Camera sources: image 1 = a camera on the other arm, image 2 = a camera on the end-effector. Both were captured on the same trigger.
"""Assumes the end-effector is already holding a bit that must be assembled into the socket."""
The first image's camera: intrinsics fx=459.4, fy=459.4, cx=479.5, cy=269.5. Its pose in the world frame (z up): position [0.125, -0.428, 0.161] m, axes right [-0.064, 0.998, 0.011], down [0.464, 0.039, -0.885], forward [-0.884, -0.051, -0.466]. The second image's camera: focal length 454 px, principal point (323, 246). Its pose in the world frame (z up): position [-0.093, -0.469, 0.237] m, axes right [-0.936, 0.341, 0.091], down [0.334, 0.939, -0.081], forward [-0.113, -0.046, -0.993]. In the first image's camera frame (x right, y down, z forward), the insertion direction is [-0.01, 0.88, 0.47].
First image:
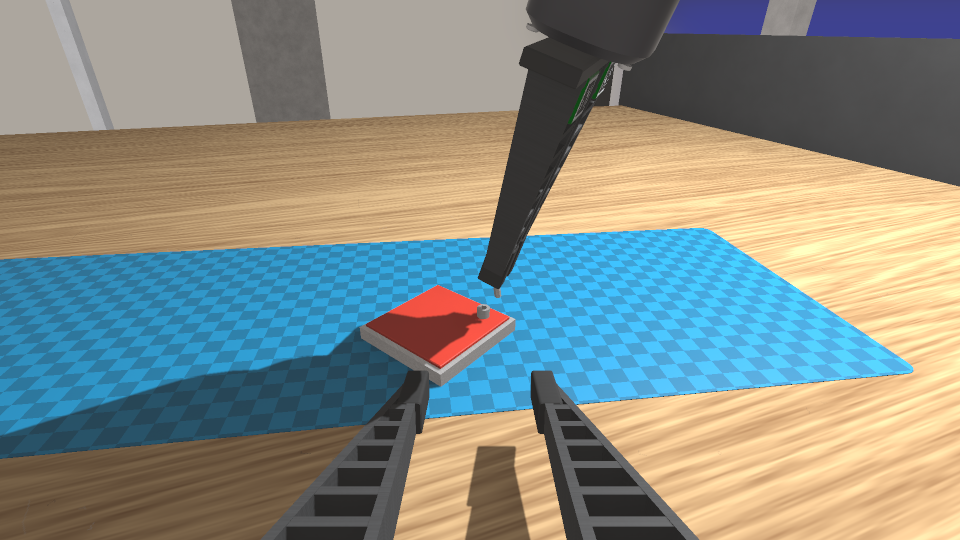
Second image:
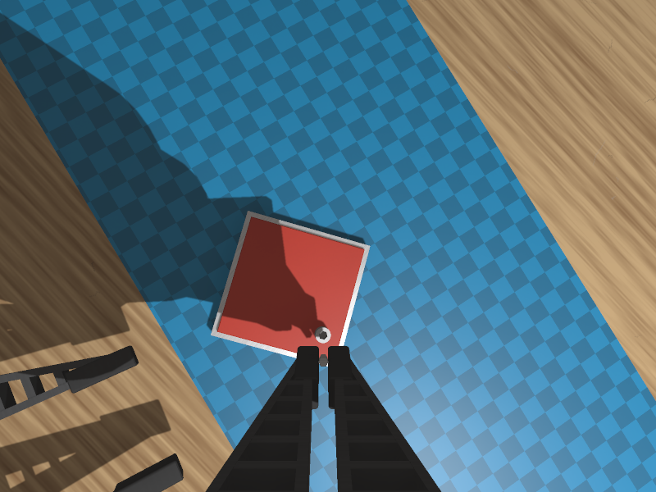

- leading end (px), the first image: (498, 296)
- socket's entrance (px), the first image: (483, 307)
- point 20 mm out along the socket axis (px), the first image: (484, 277)
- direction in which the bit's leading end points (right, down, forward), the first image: [0.13, 0.86, 0.50]
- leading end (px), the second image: (323, 358)
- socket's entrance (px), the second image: (323, 335)
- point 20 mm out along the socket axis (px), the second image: (327, 340)
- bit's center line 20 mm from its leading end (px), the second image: (323, 360)
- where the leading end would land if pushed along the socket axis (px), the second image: (321, 354)
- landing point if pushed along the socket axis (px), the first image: (497, 311)

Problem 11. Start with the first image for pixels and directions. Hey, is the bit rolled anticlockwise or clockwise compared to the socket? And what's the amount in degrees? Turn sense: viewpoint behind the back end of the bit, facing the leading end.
Hard to tell from this view: somewhere between 8.0° clockwise and 21.0° anticlockwise. I'd look again from closer, or from another side.

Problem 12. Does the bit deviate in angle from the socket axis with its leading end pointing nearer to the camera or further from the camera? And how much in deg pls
Unclear from this view: probably between 2.0° nearer and 26.0° further. A closer look or another angle would help.

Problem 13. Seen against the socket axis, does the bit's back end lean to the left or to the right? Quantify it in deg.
Unclear from this view: somewhere between 22.0° left and 6.0° right. A closer look or another angle would help.

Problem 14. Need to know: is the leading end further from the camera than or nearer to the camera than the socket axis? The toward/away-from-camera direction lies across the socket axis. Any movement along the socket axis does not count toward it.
nearer

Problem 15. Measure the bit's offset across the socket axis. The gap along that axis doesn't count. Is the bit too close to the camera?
Yes.
